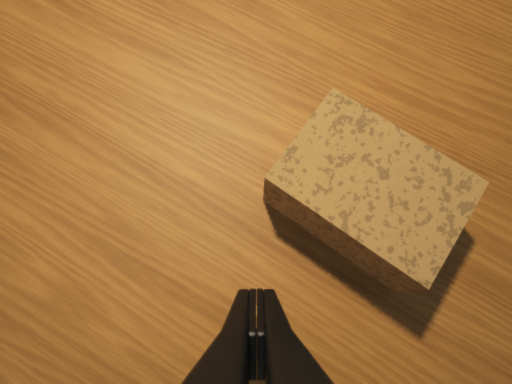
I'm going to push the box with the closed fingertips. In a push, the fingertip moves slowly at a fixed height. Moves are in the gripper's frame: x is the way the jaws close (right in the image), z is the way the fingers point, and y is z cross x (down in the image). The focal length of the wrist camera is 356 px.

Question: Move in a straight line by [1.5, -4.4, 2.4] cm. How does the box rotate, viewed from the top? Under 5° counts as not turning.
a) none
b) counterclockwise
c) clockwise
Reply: c

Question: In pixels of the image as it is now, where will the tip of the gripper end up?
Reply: [294, 167]

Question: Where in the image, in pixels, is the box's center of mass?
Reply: [364, 192]

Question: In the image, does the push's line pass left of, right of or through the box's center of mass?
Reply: Left of it
